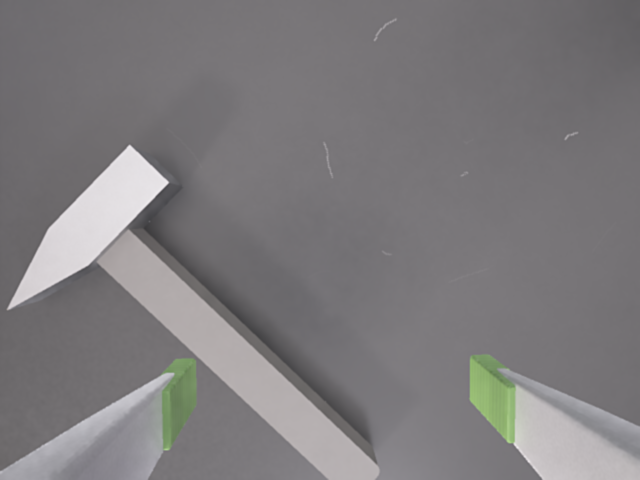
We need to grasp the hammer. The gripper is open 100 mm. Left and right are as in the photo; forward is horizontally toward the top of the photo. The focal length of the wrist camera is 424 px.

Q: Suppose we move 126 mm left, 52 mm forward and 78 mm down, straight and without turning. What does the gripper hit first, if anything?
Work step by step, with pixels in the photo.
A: Path of the gripper's tip: (334, 380) to (90, 232)
Height above the table: 98 mm to 20 mm
Nothing is in the way.
Answer: Nothing

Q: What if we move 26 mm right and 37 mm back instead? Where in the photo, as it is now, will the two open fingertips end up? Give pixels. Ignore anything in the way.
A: (270, 479) and (537, 473)

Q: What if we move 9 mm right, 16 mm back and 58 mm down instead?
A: (244, 369) and (442, 366)

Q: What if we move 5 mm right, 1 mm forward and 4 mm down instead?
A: (211, 374) and (477, 370)

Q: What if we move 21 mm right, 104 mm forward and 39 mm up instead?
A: (232, 45) and (607, 49)
